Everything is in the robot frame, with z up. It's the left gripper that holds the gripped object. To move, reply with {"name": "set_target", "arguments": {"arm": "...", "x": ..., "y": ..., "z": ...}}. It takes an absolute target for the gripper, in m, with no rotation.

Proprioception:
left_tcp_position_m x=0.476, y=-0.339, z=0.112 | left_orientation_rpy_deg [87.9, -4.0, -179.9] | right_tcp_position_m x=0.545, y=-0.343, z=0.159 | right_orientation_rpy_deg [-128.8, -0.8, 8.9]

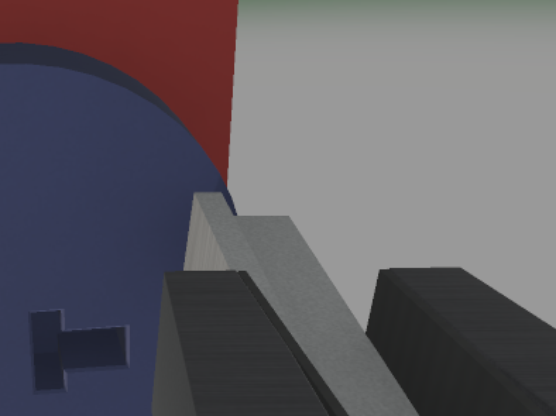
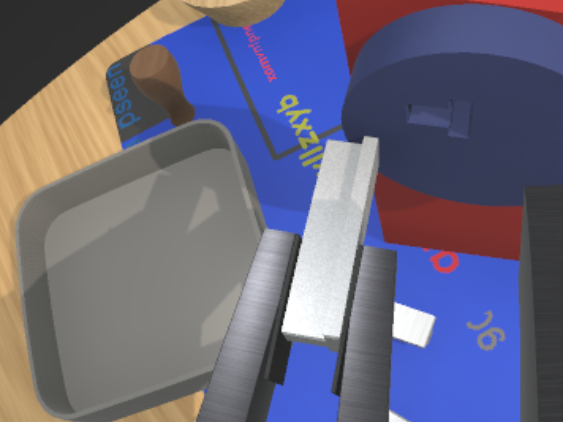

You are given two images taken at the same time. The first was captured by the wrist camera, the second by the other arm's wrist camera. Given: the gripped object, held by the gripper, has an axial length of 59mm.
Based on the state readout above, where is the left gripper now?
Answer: x=0.476, y=-0.339, z=0.112
